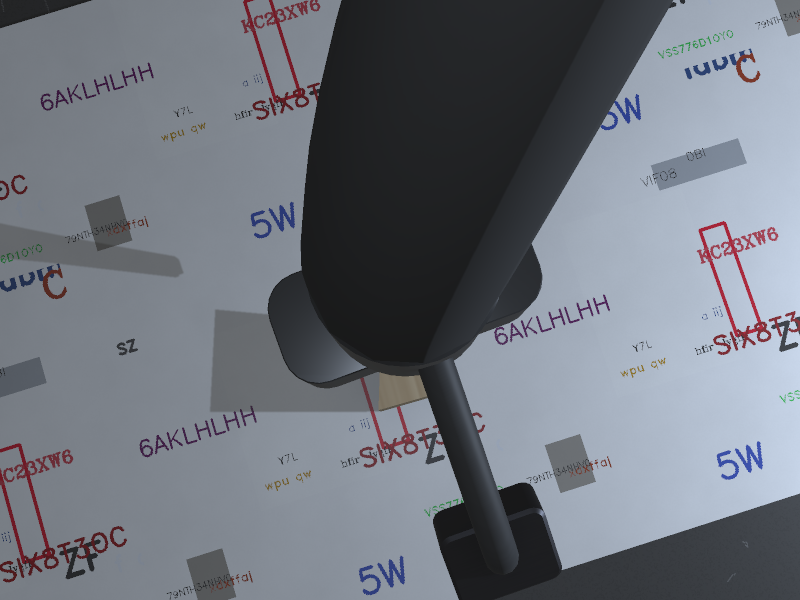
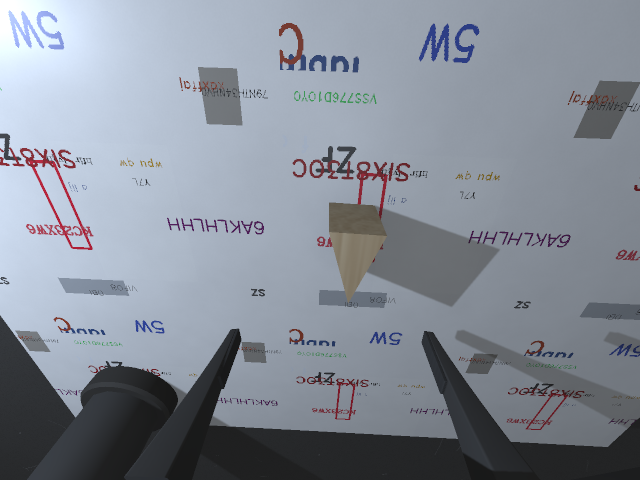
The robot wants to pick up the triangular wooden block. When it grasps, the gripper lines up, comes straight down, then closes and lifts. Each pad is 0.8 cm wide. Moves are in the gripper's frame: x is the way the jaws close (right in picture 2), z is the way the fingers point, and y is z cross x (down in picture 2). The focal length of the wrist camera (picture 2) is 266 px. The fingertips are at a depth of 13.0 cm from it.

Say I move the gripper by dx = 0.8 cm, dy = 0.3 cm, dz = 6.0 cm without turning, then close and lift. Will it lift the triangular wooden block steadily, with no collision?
Yes

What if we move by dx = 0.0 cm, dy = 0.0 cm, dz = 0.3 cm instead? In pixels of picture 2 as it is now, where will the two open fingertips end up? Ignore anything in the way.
(242, 329) and (420, 331)

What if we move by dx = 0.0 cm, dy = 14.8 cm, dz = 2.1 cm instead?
(276, 439) and (384, 442)
